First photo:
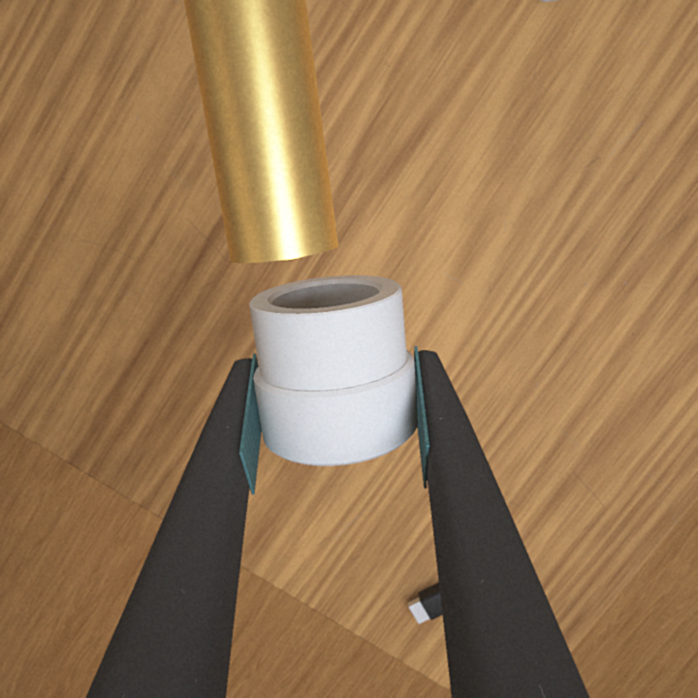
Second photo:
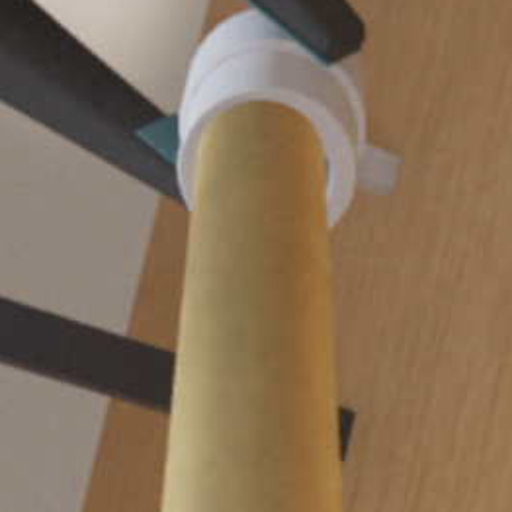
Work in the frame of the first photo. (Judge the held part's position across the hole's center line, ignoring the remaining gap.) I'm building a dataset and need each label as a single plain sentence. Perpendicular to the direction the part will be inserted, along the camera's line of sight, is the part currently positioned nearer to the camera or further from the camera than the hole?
It is positioned nearer to the camera.

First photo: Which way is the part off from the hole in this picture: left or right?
left

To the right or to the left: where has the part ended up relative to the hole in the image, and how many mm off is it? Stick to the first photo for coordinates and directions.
To the left, 7 mm

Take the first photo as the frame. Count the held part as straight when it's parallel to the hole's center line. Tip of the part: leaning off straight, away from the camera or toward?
Toward
